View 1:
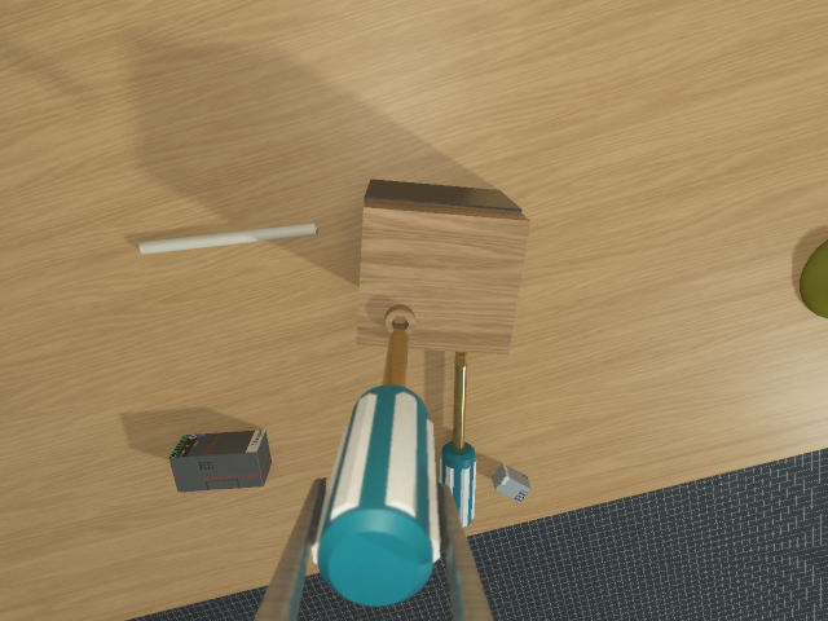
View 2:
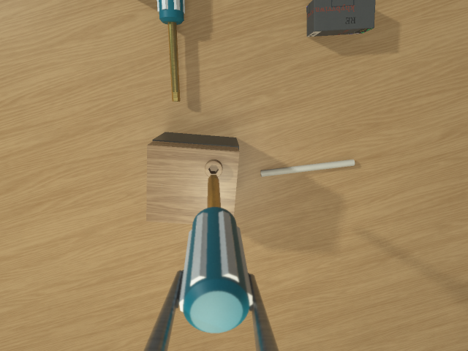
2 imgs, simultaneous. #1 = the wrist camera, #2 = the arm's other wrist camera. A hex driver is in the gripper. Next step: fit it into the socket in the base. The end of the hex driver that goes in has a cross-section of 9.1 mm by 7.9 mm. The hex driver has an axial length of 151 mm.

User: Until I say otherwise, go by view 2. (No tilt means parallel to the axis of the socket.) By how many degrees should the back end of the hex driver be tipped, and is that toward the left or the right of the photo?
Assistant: 2°, toward the left.

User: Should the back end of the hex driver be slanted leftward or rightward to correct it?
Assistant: It should be slanted leftward.

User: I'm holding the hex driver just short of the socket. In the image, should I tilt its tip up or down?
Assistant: Down

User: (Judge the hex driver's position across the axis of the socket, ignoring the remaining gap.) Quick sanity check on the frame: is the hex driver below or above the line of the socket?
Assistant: Below

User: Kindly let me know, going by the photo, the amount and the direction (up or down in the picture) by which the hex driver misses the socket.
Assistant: Down, 2.8 mm

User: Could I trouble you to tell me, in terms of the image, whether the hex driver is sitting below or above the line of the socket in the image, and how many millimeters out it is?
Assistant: Below, 2.8 mm
